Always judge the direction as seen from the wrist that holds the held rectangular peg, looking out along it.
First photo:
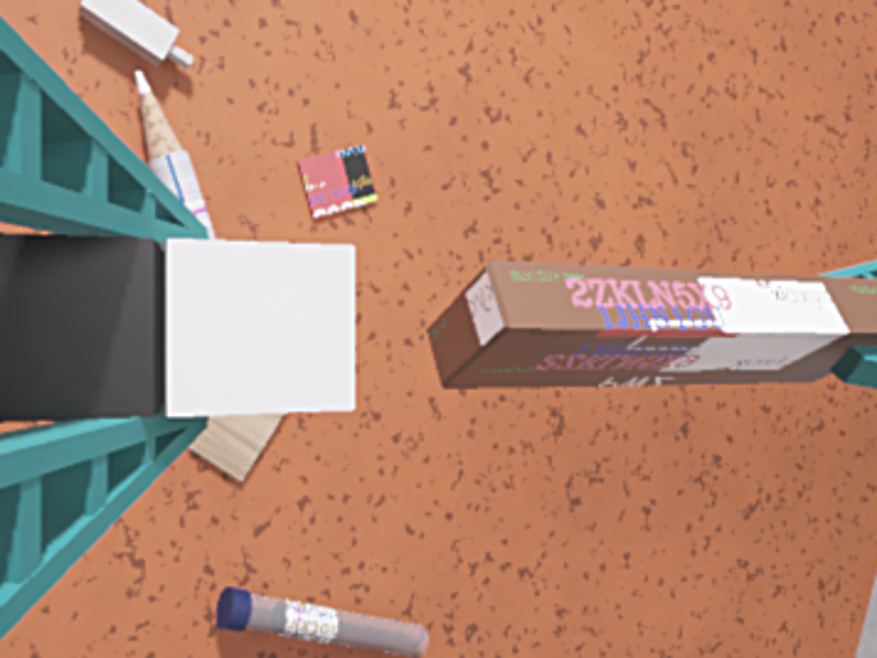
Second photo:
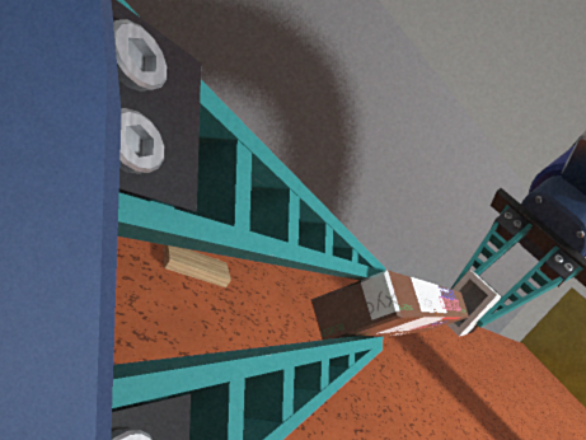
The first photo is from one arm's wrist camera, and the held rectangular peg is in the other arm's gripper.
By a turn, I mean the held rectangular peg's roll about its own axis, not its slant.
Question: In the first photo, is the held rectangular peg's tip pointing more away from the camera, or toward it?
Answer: toward
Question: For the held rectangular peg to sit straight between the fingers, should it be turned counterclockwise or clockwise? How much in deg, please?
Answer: clockwise, 20 degrees
